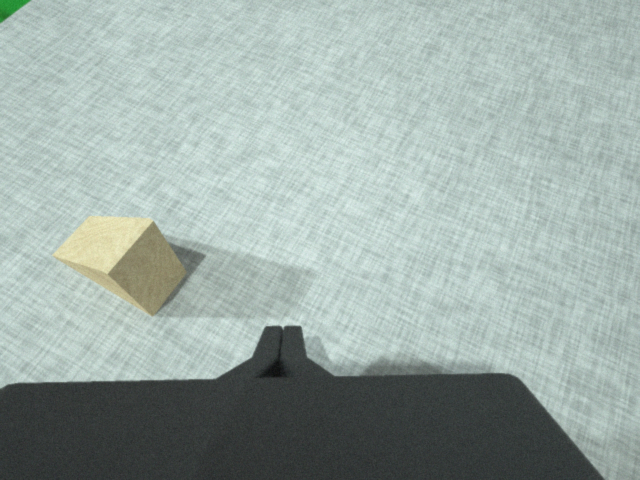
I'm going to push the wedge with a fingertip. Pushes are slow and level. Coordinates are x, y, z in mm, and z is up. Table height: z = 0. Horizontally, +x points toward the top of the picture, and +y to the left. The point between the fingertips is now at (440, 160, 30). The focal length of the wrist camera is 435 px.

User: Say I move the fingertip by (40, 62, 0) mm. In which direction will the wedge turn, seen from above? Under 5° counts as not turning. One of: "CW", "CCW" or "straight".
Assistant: CCW
